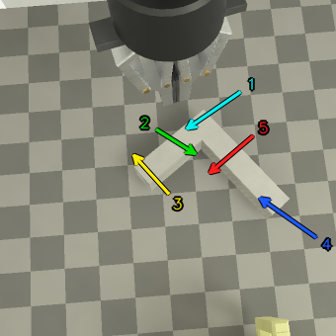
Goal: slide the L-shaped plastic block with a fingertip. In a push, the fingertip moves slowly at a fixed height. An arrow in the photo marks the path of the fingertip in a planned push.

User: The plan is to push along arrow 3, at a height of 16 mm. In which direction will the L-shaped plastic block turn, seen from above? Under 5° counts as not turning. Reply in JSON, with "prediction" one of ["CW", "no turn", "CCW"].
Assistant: {"prediction": "CW"}
